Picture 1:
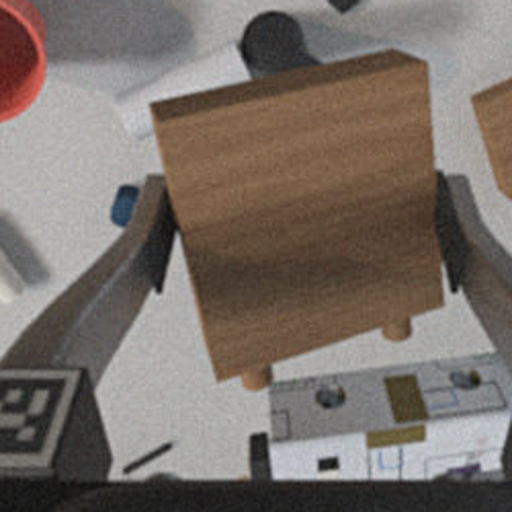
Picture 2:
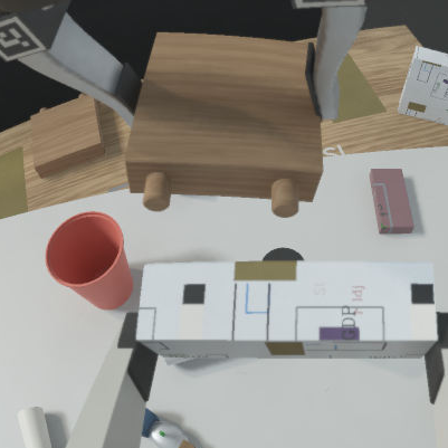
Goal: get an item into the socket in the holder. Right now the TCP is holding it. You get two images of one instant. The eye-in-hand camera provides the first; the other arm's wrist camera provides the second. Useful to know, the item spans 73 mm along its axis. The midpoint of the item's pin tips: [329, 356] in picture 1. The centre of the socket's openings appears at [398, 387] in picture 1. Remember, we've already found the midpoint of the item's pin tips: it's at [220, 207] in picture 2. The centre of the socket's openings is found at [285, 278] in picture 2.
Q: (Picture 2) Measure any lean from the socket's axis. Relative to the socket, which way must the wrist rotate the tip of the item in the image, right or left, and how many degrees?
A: Left, 2.1 degrees
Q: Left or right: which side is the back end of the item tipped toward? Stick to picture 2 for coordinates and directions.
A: Left
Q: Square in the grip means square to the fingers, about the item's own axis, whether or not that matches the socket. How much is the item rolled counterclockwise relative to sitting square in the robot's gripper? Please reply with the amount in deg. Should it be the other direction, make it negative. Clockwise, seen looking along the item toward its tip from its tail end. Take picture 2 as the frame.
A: 18.9
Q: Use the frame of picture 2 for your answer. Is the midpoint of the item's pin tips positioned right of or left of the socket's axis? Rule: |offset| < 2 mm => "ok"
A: left
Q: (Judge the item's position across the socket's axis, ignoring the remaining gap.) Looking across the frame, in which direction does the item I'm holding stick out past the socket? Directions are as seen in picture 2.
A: To the left.
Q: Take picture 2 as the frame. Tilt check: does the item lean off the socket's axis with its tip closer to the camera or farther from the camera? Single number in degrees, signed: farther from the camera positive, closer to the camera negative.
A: -6.7
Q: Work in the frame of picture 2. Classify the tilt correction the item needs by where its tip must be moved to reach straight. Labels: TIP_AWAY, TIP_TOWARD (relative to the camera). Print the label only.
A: TIP_AWAY
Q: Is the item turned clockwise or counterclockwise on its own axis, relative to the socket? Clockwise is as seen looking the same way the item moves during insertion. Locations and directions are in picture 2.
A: counterclockwise
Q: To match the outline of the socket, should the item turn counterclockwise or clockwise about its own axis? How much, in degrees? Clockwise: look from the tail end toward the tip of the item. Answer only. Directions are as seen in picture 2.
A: clockwise, 13.2°
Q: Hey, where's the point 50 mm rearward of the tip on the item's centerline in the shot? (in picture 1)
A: [302, 179]
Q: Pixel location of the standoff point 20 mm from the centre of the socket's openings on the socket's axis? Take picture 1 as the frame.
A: [398, 333]
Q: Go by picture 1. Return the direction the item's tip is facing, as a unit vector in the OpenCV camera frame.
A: [0.13, 0.92, 0.37]
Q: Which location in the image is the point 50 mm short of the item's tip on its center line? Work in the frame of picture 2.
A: [230, 92]
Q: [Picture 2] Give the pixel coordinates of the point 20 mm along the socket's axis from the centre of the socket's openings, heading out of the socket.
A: [287, 215]
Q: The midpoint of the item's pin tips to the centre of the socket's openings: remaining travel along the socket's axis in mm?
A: 20.3 mm
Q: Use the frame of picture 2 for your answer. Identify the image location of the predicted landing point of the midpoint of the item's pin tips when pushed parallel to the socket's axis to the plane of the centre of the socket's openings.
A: [214, 272]
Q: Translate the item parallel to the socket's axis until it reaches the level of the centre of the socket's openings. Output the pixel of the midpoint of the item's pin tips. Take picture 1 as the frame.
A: [333, 412]
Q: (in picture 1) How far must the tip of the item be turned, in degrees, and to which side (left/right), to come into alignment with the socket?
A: 4.2 degrees, left
